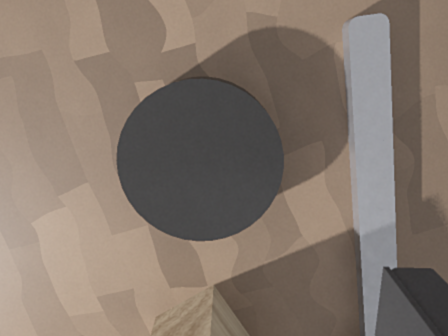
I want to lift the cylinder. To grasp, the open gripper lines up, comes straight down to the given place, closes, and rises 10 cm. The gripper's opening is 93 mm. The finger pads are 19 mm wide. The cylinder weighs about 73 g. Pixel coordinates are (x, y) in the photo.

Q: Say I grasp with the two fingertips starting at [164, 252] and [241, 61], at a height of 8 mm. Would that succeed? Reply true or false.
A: true
